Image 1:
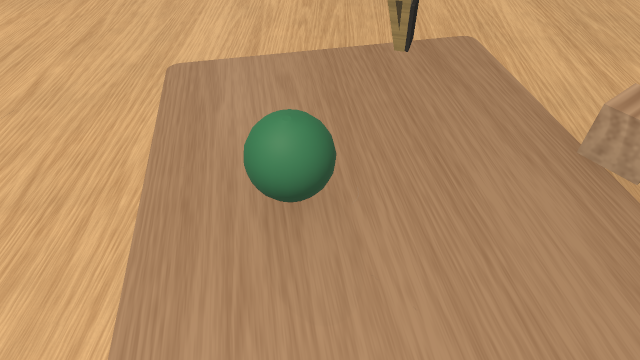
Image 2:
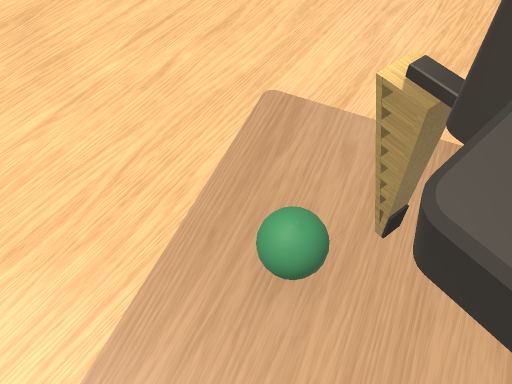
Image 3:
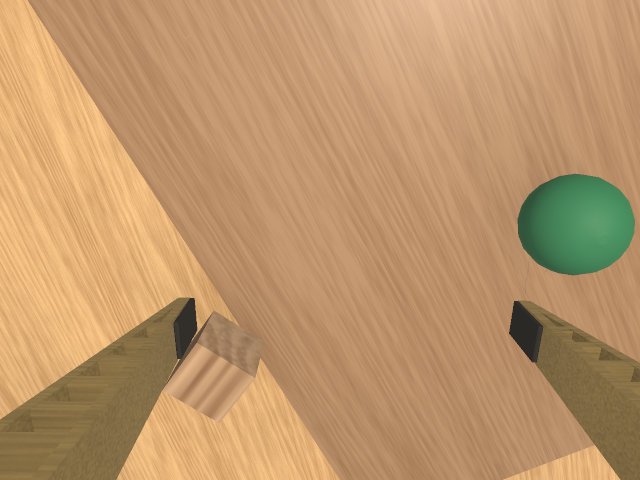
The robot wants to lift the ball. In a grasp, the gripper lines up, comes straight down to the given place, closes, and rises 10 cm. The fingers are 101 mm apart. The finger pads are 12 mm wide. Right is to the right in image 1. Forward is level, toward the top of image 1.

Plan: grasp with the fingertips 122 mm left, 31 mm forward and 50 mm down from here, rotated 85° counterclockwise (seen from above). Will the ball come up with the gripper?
No.
